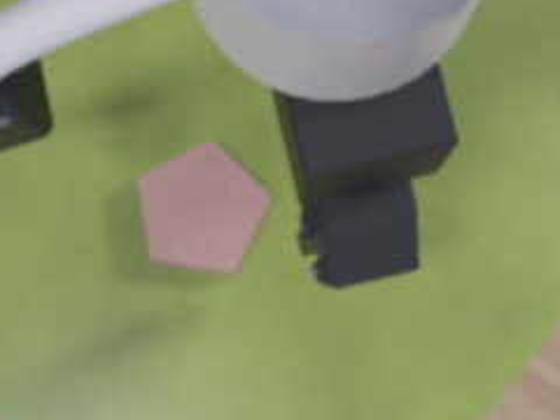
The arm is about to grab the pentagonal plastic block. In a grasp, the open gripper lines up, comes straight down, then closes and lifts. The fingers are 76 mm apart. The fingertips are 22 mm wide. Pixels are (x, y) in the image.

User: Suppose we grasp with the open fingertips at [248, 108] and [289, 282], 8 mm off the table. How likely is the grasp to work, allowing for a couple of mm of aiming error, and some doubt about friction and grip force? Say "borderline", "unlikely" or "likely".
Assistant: unlikely
